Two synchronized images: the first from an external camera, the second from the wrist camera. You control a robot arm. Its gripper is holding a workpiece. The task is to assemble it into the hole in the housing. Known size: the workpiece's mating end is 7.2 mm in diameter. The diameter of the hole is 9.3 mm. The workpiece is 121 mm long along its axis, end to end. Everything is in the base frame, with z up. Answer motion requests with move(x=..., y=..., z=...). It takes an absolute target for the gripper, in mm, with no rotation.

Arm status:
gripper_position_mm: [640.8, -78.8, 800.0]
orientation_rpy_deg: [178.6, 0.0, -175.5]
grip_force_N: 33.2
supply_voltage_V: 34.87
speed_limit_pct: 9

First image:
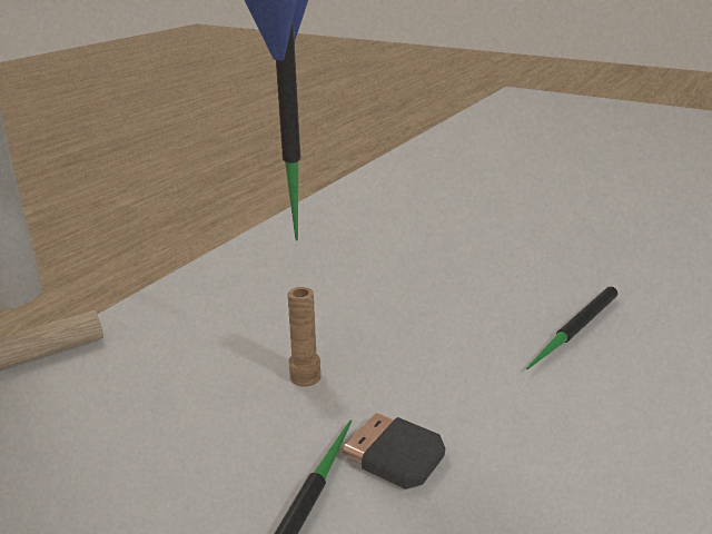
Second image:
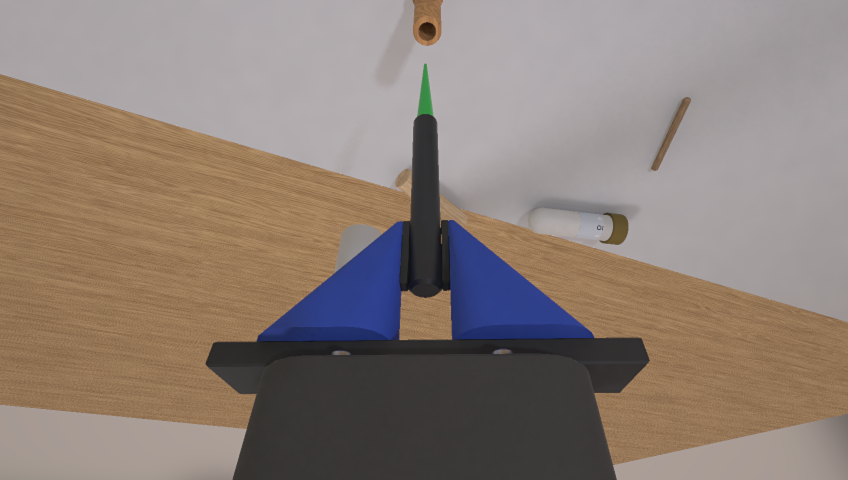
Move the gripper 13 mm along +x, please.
move(x=653.8, y=-78.8, z=800.0)
